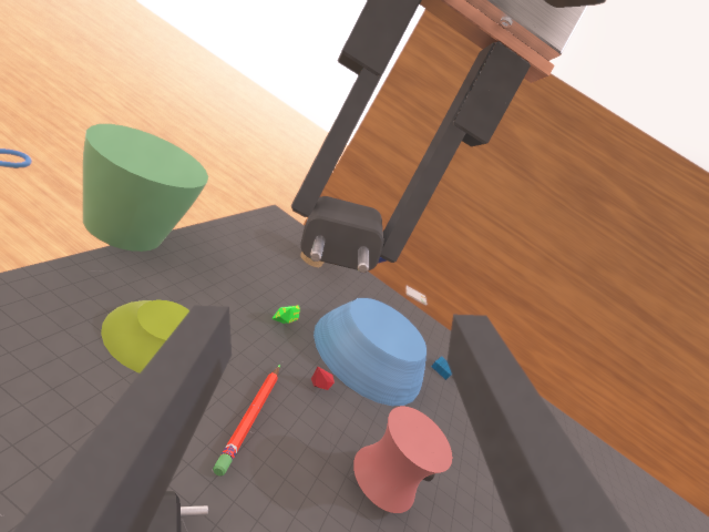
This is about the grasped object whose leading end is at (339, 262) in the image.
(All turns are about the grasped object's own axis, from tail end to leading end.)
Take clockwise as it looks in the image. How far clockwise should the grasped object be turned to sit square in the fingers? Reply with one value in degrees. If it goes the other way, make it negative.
16
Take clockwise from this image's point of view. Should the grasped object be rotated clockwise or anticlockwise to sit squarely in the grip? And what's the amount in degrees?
16 degrees clockwise
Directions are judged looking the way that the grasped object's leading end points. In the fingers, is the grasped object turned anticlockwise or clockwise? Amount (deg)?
16 degrees clockwise
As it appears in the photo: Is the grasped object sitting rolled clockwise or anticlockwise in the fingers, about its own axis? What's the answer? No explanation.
Anticlockwise
